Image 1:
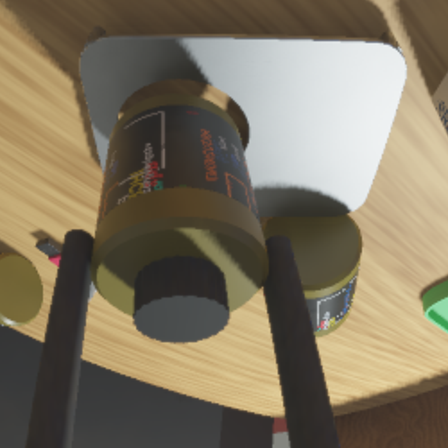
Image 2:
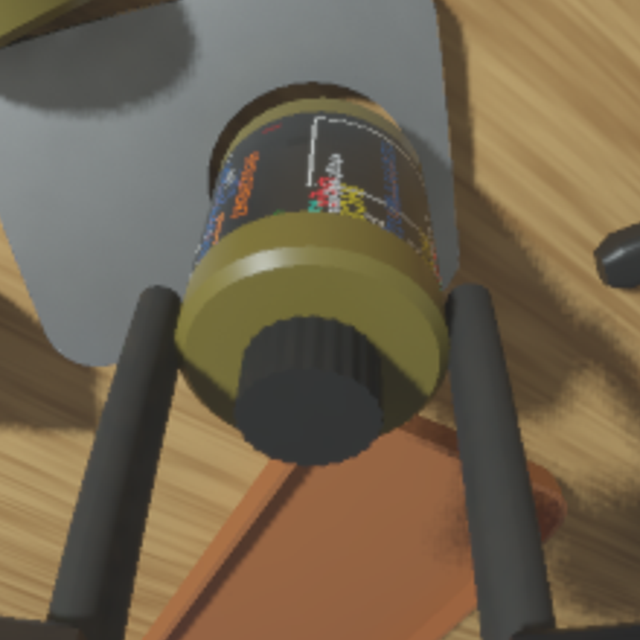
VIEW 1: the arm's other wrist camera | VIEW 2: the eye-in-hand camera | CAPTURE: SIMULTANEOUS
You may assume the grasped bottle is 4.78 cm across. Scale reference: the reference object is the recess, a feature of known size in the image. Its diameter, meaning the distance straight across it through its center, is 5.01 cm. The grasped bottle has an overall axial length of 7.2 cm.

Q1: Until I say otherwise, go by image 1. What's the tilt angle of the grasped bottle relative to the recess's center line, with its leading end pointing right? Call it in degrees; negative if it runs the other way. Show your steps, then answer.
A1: Leading end at (174, 147)
50 mm back along its center line: (179, 254)
If it were straight, that would be at (155, 267)
The difference has a component of 21.4 px right
At about 3.53 px/mm, that's 21.4 / 3.53 = 6.1 mm
Its back end leans asin(6.1 / 50) = 7° that way, so its leading end points left
Answer: -7

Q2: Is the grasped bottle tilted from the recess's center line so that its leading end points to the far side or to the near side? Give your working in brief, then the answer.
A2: If it were straight, the grasped bottle would be seen about 45° from end-on
It's seen about 37° from end-on
Its back end leans 45 - 37 = 8° to the near side, so its leading end points to the far side
Answer: far side
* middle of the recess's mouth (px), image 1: (182, 133)
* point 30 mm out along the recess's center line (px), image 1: (173, 195)
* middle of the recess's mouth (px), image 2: (310, 181)
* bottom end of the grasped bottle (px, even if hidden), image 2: (321, 187)
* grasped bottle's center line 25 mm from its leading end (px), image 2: (318, 248)
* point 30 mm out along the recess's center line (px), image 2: (322, 234)
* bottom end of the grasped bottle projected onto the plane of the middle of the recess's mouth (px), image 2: (319, 177)
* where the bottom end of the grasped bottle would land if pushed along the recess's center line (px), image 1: (176, 134)

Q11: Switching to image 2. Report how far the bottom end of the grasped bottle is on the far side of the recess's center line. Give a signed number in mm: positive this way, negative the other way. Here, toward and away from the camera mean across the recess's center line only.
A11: -0.6
